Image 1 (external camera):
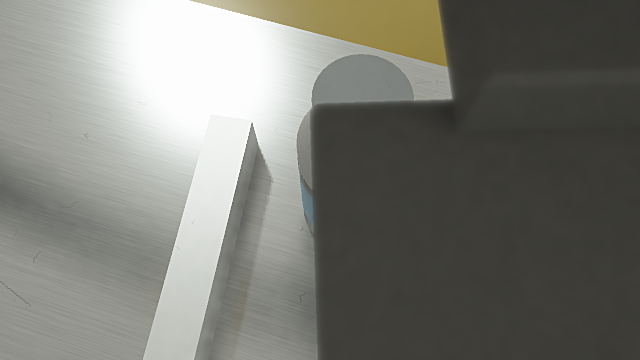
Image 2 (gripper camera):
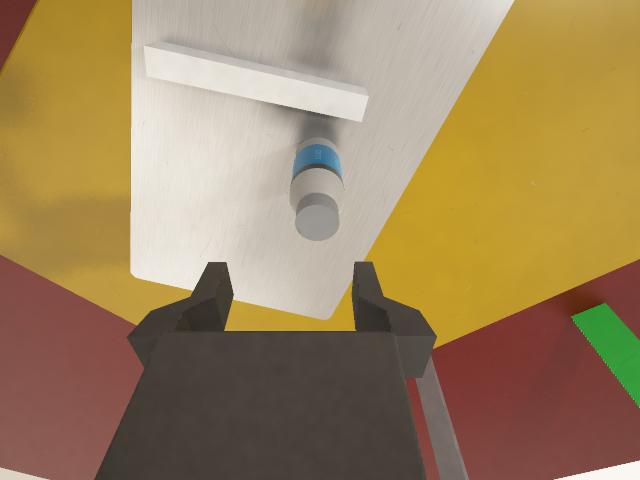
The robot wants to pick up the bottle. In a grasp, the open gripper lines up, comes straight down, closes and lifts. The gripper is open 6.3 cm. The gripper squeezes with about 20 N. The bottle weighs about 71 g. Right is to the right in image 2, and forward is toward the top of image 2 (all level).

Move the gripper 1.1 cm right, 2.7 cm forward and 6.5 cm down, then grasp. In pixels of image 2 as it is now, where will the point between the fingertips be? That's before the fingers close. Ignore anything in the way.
(314, 174)

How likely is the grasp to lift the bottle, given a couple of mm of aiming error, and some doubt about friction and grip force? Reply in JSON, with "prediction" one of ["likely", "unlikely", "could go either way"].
{"prediction": "unlikely"}
